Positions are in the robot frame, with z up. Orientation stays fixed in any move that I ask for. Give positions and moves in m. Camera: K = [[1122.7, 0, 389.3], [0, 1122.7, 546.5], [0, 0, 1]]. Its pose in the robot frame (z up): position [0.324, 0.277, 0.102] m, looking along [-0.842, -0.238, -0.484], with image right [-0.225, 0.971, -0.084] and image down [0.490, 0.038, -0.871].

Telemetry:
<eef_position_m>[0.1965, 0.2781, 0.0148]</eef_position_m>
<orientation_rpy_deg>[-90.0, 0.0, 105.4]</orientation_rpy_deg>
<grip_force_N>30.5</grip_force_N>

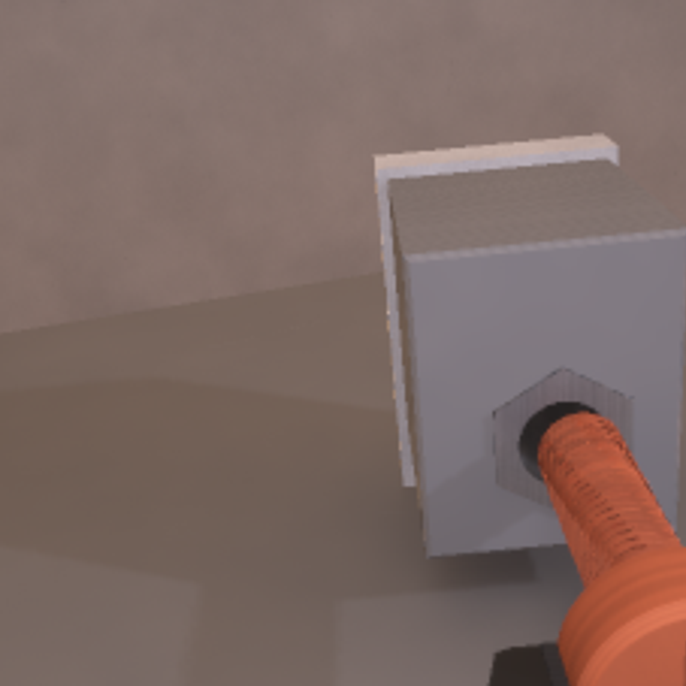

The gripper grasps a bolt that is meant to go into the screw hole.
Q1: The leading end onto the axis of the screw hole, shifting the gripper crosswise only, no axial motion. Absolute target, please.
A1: [0.1971, 0.2760, 0.0148]
